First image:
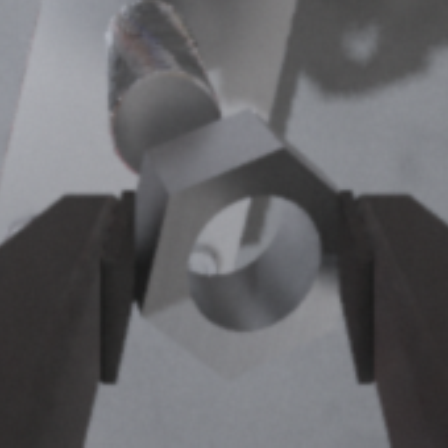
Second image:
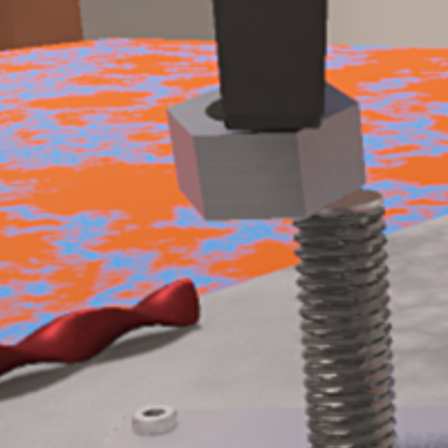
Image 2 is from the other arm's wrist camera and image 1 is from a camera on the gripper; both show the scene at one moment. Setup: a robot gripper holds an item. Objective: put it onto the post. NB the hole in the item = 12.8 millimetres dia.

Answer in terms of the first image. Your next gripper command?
Swing the item's rear end 8° to the left and 5° nearer to the camera, pivoting on its leading end. Move the item 3 mm to the left and 9 mm nearer to the camera. Then slide it straight on.
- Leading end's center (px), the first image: (223, 213)
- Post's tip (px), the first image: (167, 128)
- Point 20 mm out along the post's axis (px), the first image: (185, 210)
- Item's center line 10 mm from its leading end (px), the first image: (254, 263)
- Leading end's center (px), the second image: (272, 188)
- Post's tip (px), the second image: (337, 197)
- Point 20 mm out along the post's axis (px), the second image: (328, 34)
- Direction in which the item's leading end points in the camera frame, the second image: [0.03, 0.91, 0.41]
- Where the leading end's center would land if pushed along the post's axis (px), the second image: (274, 212)
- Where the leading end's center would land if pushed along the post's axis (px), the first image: (219, 201)

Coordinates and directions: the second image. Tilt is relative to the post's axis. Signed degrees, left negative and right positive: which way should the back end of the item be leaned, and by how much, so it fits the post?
+2°

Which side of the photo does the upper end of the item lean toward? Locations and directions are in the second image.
The left.
